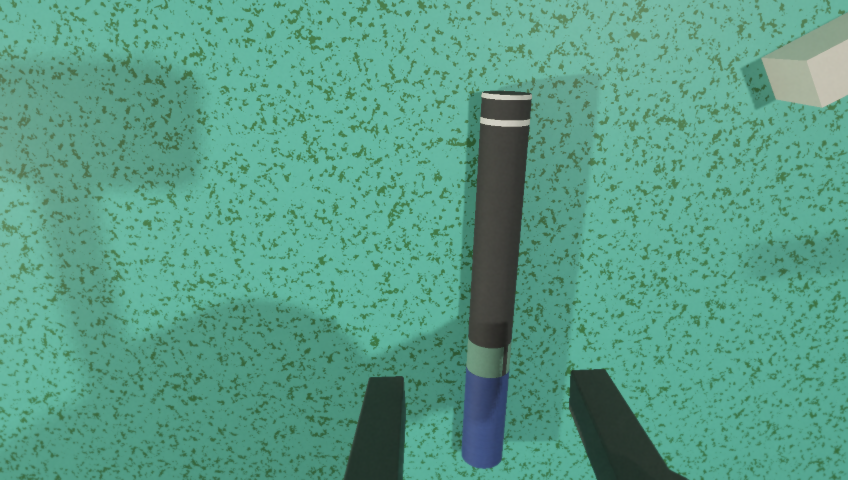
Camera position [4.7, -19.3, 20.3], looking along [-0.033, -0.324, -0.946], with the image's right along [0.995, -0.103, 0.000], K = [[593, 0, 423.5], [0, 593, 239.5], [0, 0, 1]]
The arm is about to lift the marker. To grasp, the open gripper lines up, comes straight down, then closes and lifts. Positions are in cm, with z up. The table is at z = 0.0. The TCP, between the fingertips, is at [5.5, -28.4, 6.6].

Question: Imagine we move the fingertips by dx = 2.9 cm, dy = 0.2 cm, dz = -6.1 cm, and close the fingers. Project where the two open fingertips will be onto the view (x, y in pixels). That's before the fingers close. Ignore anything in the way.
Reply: [487, 288] and [609, 283]

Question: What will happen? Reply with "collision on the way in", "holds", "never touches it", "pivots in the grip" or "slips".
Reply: collision on the way in

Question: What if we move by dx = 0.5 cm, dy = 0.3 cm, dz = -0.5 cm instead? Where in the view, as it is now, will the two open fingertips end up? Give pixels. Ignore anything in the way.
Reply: [421, 373] and [582, 368]

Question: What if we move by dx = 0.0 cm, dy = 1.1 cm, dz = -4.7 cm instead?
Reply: [406, 286] and [537, 282]
